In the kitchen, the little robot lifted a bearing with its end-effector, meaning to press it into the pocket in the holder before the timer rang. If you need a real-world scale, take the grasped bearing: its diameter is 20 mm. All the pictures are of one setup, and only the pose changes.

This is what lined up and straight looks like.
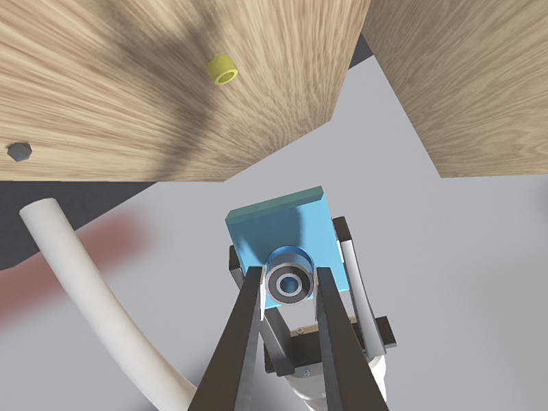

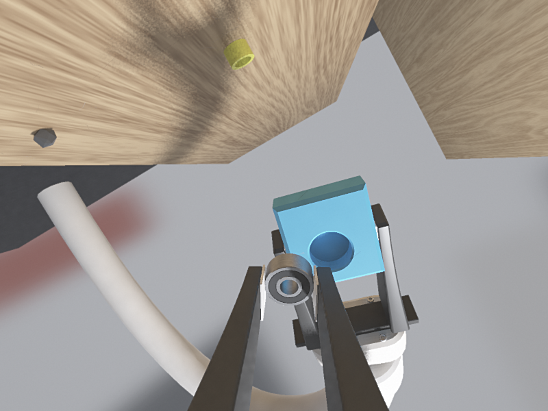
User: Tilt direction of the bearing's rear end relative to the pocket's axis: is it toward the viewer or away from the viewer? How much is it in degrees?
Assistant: Away, 6 degrees
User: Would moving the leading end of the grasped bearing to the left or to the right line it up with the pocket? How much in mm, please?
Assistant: Right, 20 mm
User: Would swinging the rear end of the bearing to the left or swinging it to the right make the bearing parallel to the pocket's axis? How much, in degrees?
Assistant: Right, 1 degree

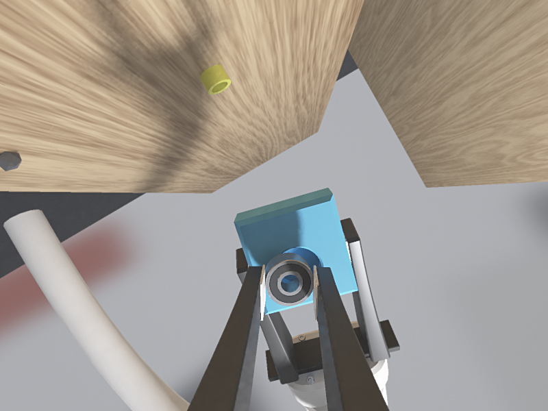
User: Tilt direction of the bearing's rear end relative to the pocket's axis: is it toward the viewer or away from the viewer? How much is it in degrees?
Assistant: Toward, 4 degrees
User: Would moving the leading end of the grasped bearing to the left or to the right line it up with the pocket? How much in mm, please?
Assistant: Right, 5 mm
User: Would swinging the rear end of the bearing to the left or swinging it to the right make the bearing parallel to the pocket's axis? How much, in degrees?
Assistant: Left, 5 degrees

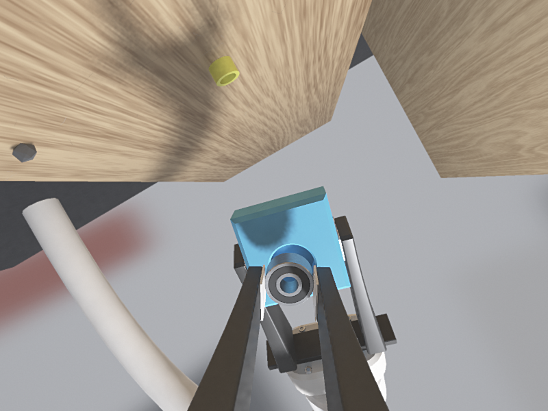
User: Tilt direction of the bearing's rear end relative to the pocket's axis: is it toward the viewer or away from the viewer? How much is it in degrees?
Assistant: 0 degrees
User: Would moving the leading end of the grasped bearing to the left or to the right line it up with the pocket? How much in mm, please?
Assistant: Right, 1 mm
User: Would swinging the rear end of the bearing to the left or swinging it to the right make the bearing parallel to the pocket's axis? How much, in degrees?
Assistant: 0 degrees

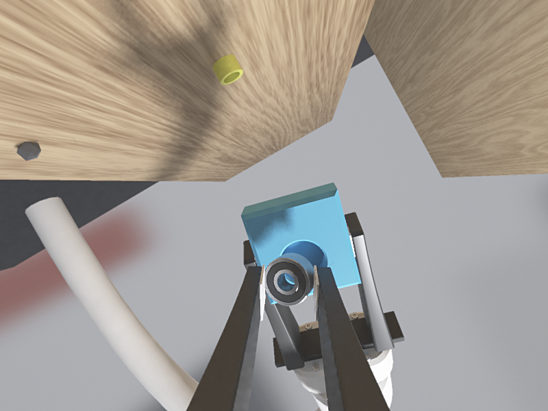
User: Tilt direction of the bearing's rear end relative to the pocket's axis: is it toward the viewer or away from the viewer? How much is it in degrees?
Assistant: Toward, 12 degrees
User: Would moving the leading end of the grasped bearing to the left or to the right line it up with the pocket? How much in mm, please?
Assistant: Right, 5 mm
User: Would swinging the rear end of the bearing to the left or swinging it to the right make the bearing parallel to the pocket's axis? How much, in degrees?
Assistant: Right, 18 degrees

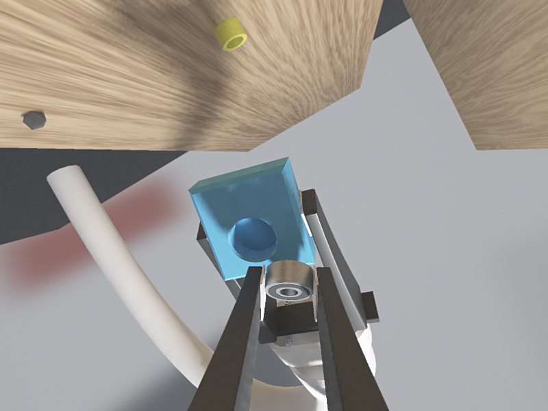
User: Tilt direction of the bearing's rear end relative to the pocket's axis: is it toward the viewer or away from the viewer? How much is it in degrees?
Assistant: Away, 31 degrees
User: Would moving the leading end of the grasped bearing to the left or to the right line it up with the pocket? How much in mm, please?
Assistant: Left, 19 mm
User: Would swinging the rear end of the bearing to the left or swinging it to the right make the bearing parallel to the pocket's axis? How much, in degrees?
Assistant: Left, 11 degrees

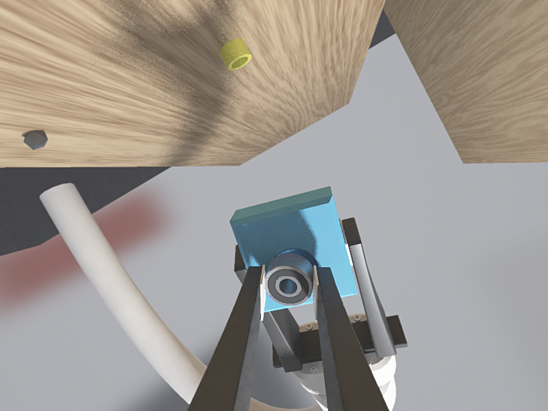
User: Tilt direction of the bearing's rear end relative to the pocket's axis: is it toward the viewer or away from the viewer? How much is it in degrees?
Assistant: Away, 5 degrees
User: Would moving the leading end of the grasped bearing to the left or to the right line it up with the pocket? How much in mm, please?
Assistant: Right, 2 mm
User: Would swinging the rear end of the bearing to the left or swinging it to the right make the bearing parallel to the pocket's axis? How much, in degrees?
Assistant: Right, 4 degrees

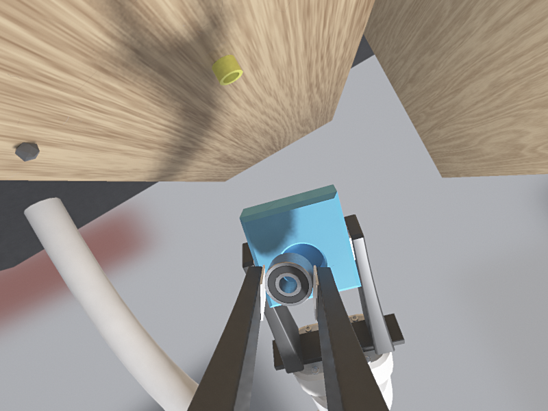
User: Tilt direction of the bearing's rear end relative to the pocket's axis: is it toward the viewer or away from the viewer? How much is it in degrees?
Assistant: Toward, 1 degree
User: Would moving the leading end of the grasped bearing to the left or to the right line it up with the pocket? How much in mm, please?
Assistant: Right, 5 mm
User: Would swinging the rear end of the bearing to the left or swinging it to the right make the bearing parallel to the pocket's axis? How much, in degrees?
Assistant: Right, 8 degrees
